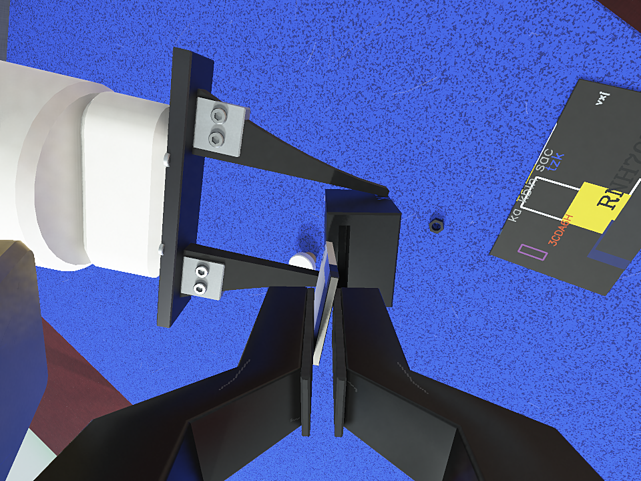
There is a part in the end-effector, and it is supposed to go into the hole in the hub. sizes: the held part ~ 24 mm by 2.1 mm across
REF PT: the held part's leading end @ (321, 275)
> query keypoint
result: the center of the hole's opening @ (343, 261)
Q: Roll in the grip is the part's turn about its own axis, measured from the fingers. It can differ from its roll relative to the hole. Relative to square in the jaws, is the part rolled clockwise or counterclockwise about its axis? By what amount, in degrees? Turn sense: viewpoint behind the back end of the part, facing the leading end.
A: 11° clockwise
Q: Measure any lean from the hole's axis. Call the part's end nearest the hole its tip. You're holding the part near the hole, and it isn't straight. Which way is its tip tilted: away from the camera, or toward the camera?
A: away
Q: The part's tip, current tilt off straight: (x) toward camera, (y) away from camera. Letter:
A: y
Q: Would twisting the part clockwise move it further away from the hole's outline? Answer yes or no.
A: Yes
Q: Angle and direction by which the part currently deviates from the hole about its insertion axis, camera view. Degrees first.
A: 11° clockwise
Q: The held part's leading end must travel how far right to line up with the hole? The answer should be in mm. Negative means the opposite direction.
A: 7.5
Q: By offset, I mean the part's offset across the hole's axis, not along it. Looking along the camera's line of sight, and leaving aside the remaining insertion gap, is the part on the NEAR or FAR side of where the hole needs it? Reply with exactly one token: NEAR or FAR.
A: FAR
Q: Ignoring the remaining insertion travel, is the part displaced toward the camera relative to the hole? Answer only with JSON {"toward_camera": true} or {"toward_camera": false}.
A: {"toward_camera": false}
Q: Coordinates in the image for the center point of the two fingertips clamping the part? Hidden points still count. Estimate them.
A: (323, 313)
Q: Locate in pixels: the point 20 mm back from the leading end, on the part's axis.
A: (323, 301)
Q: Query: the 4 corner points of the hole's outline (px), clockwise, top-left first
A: (338, 225), (350, 225), (347, 295), (336, 294)
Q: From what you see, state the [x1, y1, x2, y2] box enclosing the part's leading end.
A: [311, 240, 332, 309]
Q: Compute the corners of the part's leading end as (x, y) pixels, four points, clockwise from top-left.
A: (325, 240), (332, 242), (317, 309), (311, 308)
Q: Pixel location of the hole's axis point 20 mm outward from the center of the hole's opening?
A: (347, 290)
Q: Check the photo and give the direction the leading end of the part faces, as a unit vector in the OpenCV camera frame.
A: [-0.02, -0.26, 0.97]
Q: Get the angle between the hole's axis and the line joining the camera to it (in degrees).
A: 25
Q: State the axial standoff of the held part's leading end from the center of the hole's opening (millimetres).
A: 3.5
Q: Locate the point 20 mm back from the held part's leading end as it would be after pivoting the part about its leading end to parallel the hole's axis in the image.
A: (321, 308)
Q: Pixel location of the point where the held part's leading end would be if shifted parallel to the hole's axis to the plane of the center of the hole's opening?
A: (321, 271)
